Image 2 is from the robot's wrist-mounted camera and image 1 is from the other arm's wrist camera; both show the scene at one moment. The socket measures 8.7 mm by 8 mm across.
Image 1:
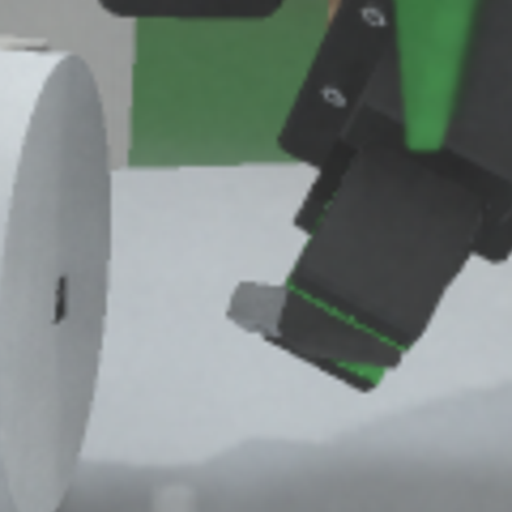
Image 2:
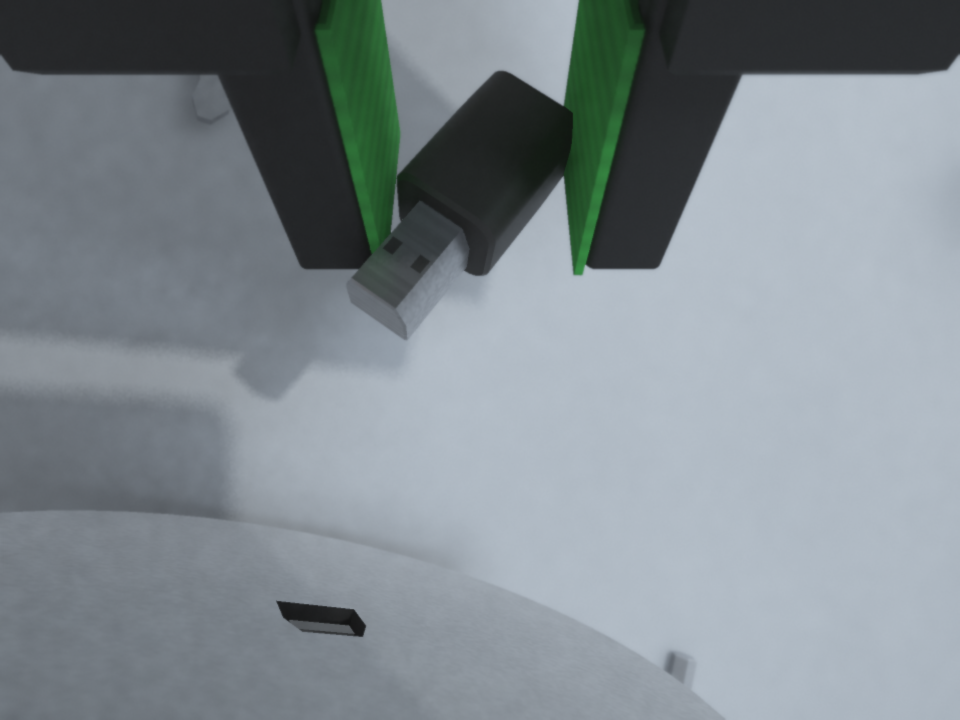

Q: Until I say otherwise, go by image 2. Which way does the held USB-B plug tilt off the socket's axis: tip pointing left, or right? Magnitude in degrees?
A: left, 22°

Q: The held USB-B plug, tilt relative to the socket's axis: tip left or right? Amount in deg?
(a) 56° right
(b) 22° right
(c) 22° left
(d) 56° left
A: c

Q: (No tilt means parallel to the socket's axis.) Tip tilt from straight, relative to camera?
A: 7° toward the camera.

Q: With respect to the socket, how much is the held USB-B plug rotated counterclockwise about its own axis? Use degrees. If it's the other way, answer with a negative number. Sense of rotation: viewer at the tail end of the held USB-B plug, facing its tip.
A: -27

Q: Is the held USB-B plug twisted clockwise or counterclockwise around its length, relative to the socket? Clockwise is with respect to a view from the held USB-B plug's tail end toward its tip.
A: clockwise

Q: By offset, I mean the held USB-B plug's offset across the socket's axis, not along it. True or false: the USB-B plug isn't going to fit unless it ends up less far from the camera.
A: False

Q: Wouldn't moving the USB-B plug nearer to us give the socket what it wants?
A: No
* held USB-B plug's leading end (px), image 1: (240, 304)
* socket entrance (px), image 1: (60, 298)
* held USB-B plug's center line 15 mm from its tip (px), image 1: (313, 316)
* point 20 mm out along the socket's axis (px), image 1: (169, 308)
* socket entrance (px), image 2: (324, 618)
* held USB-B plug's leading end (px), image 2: (374, 309)
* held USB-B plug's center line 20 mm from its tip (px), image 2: (481, 183)
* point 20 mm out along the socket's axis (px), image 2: (378, 428)
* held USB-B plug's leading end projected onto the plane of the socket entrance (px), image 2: (284, 618)
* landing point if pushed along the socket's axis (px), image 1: (66, 289)

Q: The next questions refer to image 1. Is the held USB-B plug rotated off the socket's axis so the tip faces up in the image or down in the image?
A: up

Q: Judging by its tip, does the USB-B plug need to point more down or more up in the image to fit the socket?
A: down
